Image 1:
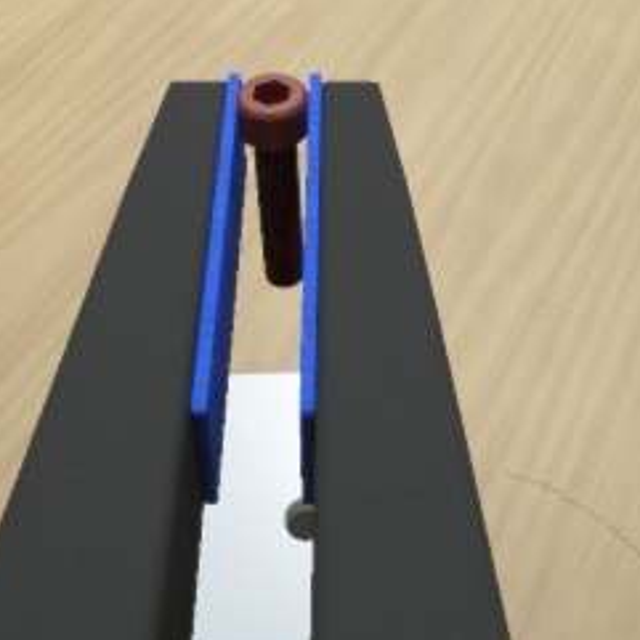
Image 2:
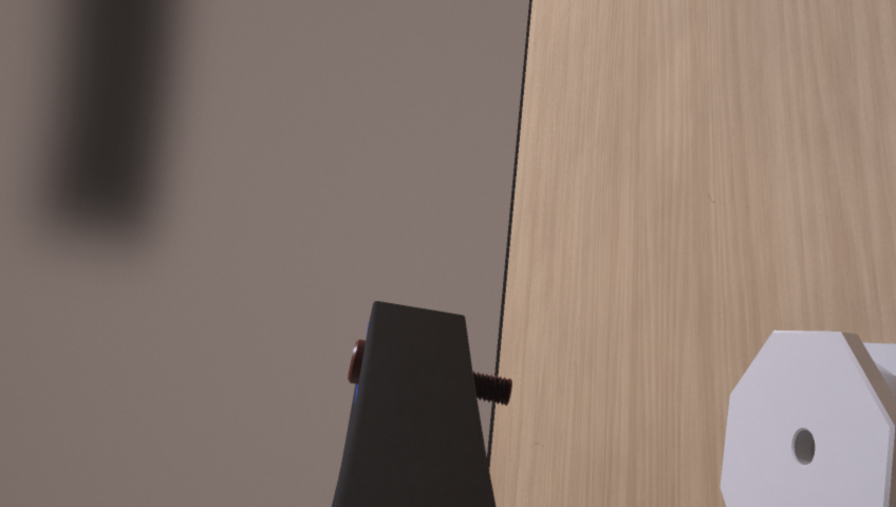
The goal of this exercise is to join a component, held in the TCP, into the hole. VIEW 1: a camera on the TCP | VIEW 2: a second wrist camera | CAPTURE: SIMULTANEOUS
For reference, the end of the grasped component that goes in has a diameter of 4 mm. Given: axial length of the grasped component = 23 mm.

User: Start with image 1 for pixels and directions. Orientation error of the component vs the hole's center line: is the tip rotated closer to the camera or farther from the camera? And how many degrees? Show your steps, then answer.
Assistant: If it were straight, the component would be seen about 38° from end-on
It's seen about 41° from end-on
Its rear end leans 41 - 38 = 3° farther from the camera, so its tip points closer to the camera
=> 3 degrees closer
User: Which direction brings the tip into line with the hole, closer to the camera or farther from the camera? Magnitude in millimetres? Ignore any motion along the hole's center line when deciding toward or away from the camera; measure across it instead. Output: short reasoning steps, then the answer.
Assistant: Image 1: tip at x=284, y=273, hole at x=305, y=518
Image 2: tip at x=509, y=392, hole at x=803, y=447
Let g be the gap along the axis, d the offset away from image 1's camera, and s the offset to the right in image 1
s ≈ 0.3 mm
In image 1 it looks 21.3 mm out along the axis: 0.45 g + 0.89 d = 21.3
In image 2 it looks 37.0 mm out along the axis: 0.83 g + 0.4 d - 0.37 s = 37.0
Solving: g = 43.9 mm, d = 1.8 mm
=> 1.8 mm closer
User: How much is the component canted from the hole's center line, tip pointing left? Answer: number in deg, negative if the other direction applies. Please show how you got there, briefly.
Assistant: Tip at x=284, y=273
20 mm back along its center line: x=273, y=115
If it were straight, that would be at x=270, y=125
The difference has a component of 3.3 px right
At about 11.67 px/mm, that's 3.3 / 11.67 = 0.3 mm
Its rear end leans asin(0.3 / 20) = 1° that way, so its tip points left
=> +1
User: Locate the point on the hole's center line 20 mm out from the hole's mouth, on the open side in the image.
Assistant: x=296, y=426
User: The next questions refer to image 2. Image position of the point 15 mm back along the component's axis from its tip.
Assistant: x=404, y=371
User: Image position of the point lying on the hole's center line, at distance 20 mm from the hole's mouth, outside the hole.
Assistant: x=671, y=427
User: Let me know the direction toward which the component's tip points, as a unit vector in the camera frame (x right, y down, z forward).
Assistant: [0.98, 0.21, 0.05]
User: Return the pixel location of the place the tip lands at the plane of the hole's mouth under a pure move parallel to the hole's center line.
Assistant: x=797, y=435
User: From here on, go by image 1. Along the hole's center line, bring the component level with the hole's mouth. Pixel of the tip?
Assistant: x=306, y=501
